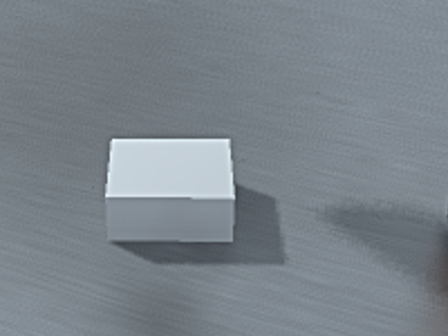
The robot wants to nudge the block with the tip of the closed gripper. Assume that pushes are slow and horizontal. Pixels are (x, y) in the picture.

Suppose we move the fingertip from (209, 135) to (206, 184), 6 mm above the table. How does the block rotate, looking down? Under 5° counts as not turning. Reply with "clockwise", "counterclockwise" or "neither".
clockwise
